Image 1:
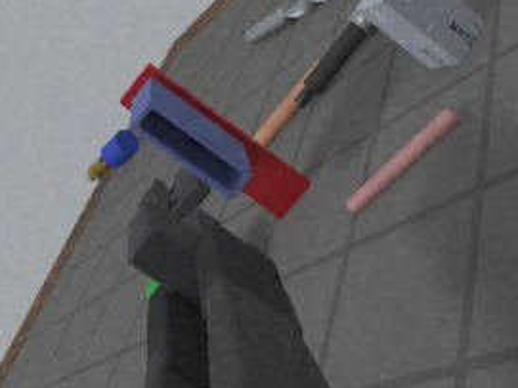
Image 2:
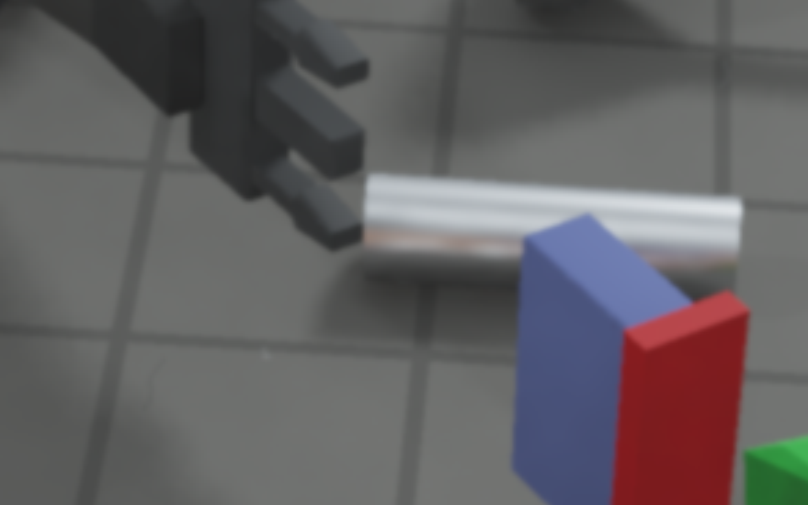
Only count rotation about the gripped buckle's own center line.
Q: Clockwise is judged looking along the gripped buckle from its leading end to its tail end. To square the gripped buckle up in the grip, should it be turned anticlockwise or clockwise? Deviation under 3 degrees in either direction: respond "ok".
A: ok

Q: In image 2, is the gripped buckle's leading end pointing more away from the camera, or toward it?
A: Toward
